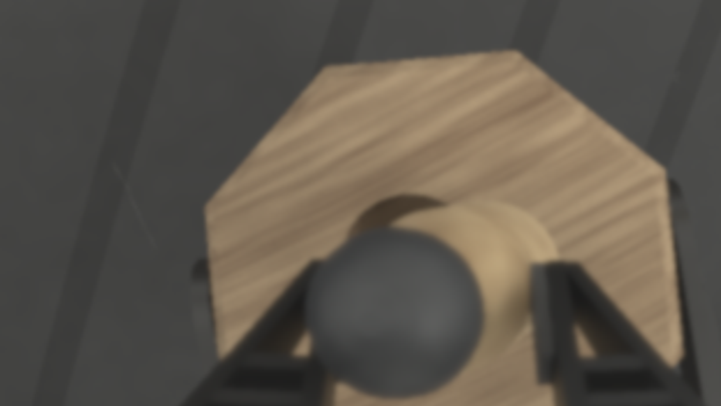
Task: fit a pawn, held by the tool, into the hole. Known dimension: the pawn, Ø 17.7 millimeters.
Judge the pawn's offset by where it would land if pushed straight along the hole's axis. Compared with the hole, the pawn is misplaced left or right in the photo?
Right
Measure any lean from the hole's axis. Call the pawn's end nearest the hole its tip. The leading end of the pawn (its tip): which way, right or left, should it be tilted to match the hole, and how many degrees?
Left, 9°
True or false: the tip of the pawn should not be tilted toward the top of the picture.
False
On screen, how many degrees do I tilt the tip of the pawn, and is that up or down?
2°, up
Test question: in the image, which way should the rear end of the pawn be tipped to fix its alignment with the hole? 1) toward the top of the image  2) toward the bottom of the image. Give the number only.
2
